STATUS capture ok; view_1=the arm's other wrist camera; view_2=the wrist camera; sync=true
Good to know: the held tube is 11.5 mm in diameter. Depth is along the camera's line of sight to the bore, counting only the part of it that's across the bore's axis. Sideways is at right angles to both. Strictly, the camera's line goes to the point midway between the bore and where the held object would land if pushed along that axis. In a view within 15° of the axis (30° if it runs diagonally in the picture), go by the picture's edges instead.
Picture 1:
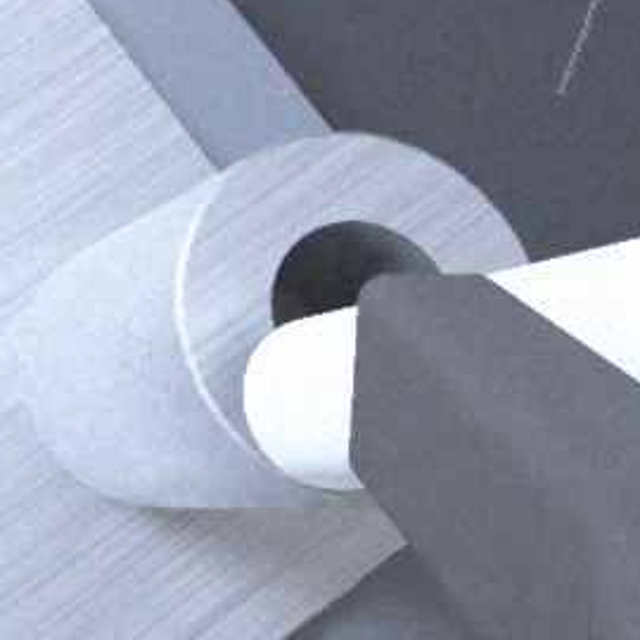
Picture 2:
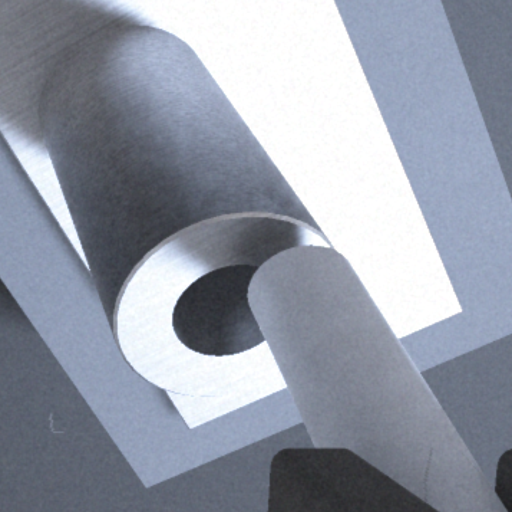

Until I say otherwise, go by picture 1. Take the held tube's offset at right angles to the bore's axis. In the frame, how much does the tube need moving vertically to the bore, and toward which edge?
5.4 mm, toward the top edge

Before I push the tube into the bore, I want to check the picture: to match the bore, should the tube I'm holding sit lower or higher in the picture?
higher

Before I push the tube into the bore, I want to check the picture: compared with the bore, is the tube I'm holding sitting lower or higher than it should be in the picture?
lower

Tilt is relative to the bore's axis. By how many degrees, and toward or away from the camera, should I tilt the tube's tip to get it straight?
3 degrees, away from the camera.

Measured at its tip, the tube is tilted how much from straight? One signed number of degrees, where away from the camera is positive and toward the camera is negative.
-3°

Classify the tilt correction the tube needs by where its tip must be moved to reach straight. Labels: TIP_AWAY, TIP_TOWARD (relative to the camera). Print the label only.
TIP_AWAY

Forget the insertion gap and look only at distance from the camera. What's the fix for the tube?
Move it away from the camera.
